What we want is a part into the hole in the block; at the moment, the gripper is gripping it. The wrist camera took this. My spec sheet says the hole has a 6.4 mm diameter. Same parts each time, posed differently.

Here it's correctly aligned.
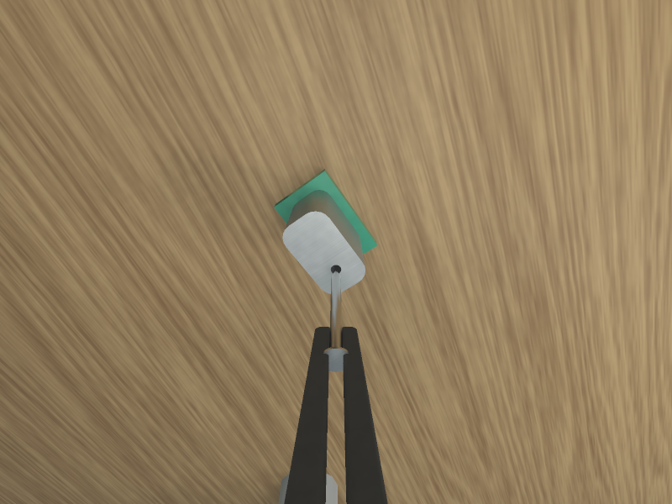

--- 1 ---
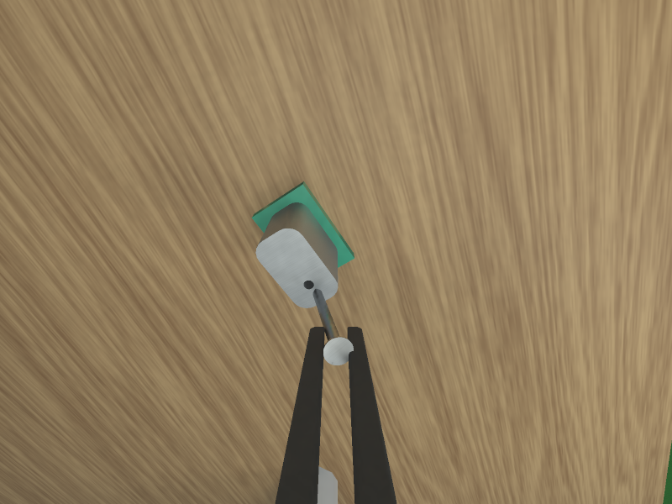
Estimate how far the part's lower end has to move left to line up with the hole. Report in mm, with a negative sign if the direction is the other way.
+4.6
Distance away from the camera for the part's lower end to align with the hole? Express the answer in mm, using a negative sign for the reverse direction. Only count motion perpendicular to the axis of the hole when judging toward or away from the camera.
-1.5
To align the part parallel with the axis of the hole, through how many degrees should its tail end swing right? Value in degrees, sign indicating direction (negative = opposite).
-8
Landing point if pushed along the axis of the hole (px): x=316, y=287
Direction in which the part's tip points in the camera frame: [-0.18, -0.22, 0.96]

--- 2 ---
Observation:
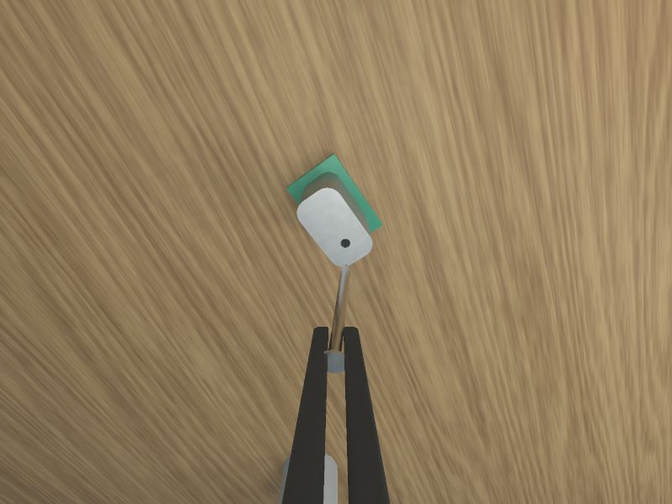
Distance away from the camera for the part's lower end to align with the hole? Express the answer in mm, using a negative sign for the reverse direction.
-3.5
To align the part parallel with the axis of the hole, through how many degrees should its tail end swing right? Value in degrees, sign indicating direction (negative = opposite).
+6
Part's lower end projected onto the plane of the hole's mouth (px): x=345, y=247
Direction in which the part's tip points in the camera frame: [0.10, -0.49, 0.87]

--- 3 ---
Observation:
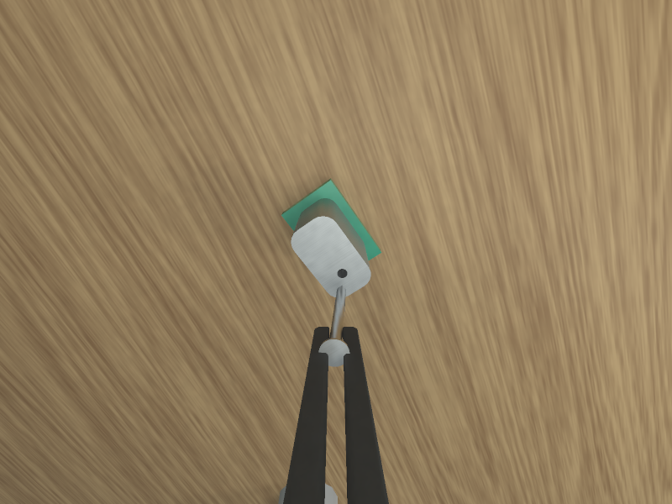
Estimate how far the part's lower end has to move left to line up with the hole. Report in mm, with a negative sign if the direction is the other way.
-0.4
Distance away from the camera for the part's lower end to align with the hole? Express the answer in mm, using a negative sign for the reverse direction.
-5.5
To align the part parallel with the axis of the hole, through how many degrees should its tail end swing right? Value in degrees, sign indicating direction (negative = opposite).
+3
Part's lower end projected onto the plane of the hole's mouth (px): x=341, y=281
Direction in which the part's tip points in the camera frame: [0.06, -0.25, 0.97]

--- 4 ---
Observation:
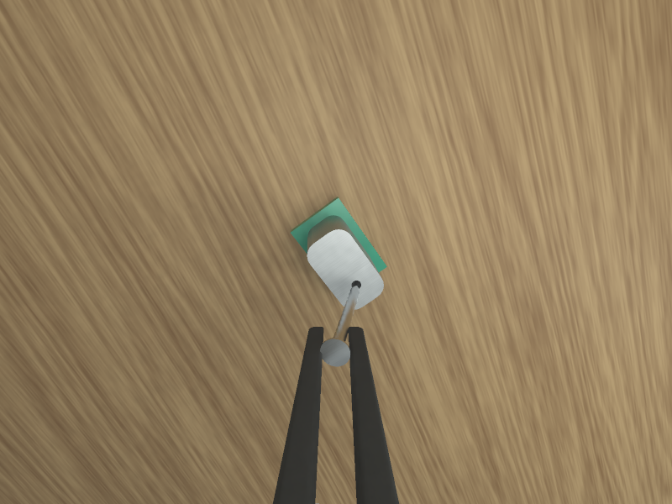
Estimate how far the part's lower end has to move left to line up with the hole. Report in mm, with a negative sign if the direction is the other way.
-0.1
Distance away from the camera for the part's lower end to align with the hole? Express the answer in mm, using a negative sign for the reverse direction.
+3.8
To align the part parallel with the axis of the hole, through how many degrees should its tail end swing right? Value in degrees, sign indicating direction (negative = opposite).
+13
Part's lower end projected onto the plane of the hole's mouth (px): x=354, y=279
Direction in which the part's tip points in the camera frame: [0.17, -0.25, 0.95]

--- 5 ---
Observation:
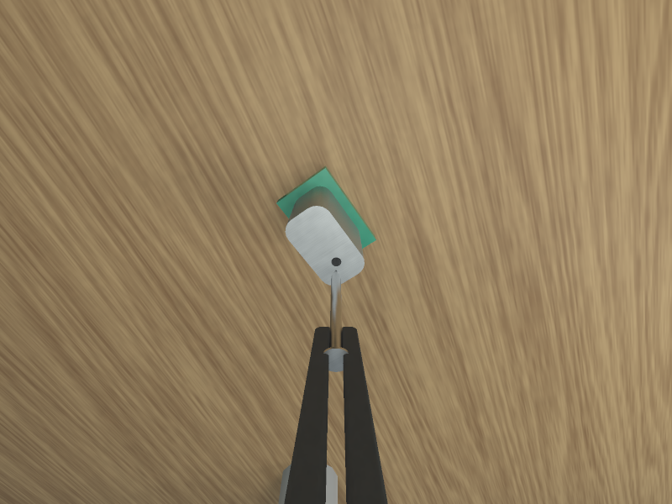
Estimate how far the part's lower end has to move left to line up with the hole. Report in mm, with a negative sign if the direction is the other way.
-0.2
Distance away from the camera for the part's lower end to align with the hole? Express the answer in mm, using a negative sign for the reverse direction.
0.0
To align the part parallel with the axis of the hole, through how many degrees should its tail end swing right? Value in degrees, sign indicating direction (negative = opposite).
0
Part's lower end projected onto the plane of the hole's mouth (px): x=335, y=261
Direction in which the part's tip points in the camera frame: [0.00, -0.42, 0.91]

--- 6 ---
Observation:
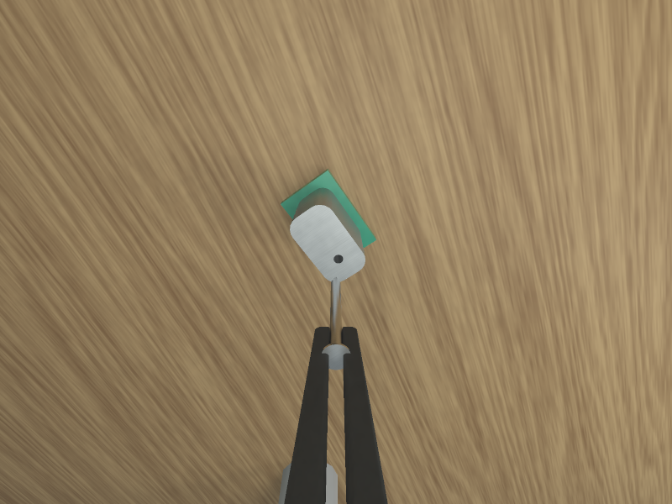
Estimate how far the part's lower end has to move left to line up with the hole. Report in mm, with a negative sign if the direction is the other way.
-1.8
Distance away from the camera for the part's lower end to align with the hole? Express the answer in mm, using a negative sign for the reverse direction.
-2.5
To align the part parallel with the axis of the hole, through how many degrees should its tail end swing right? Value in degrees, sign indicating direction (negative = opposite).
0
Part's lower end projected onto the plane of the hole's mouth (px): x=335, y=262
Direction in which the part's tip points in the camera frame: [0.00, -0.35, 0.94]

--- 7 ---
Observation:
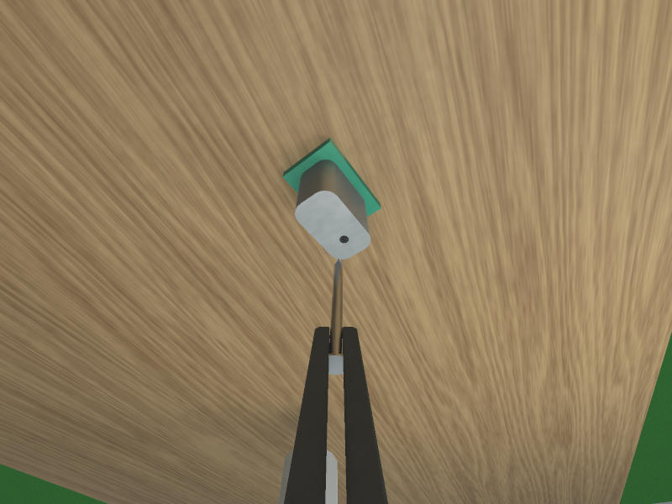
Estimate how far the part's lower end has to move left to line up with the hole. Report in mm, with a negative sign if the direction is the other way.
-3.8
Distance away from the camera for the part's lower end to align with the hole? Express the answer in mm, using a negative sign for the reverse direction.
+7.3
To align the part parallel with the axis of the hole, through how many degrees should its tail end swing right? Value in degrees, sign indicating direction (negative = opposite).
+2
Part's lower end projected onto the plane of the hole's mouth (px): x=338, y=230
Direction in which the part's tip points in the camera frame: [0.03, -0.55, 0.83]
